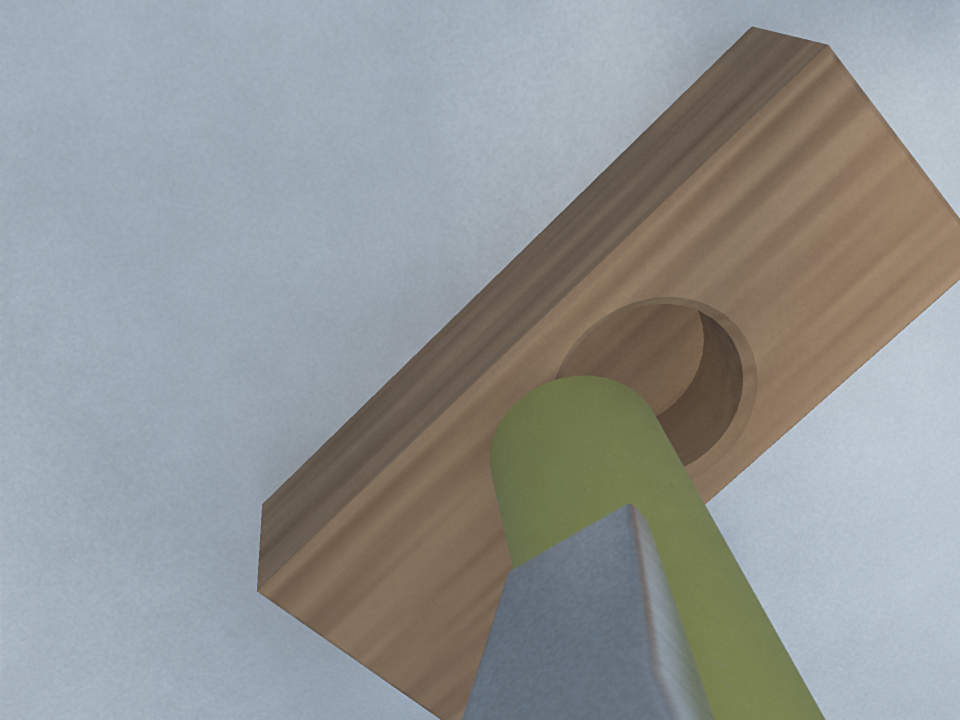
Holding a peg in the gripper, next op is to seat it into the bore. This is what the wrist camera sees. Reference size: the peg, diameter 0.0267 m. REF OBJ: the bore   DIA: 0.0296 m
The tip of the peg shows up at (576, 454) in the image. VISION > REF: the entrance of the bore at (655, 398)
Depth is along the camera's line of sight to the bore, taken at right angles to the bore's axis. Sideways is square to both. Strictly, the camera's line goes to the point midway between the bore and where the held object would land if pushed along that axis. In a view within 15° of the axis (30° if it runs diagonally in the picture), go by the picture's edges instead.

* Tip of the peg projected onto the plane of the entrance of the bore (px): (573, 448)
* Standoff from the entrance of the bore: 1.9 mm
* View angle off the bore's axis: 31 degrees
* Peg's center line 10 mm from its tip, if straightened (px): (593, 486)
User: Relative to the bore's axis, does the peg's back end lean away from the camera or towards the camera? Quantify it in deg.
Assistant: 0 degrees
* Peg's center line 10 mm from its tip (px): (589, 488)
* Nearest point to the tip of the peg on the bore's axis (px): (659, 403)
